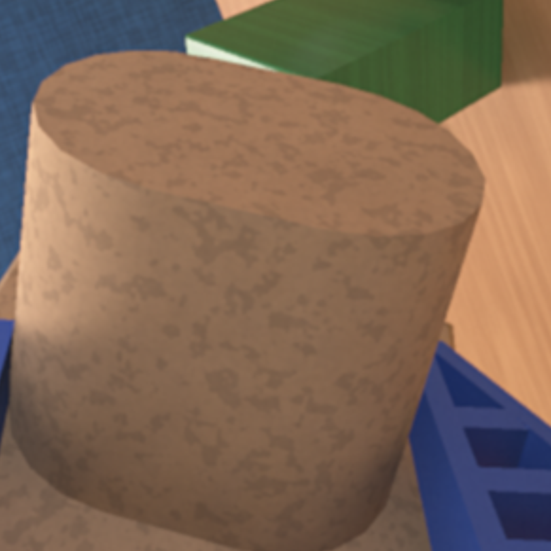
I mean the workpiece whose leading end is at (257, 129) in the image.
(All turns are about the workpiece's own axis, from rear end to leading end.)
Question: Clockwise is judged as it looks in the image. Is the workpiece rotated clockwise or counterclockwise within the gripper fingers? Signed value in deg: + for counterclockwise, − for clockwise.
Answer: -11

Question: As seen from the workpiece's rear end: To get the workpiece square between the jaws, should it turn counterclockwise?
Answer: no

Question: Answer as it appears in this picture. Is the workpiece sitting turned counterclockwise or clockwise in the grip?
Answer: clockwise

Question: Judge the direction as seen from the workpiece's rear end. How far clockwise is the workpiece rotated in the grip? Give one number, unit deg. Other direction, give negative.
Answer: -11
